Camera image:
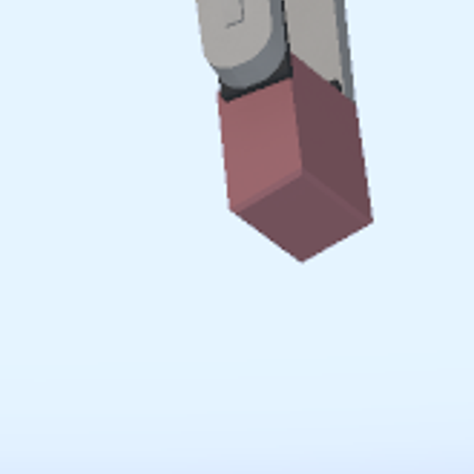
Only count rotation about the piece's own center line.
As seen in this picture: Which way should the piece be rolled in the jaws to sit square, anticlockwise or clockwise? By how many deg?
14 degrees clockwise

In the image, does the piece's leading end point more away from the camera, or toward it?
Toward
